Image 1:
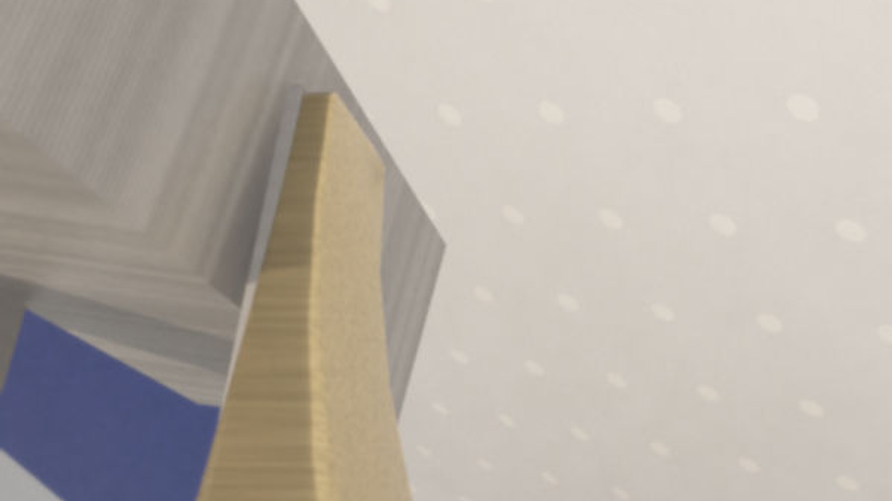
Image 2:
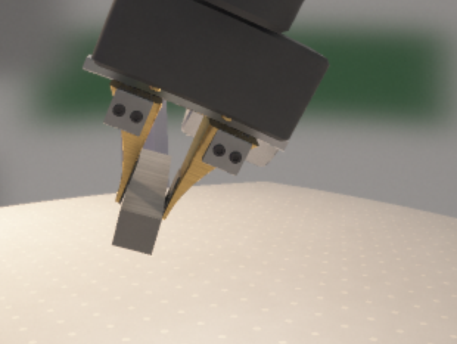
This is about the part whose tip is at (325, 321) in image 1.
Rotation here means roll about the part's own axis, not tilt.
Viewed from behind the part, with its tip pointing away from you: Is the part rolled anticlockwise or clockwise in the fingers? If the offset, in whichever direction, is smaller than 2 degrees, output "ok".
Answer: Clockwise
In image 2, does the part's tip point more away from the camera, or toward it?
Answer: Toward
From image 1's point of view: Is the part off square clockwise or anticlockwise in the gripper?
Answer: Clockwise
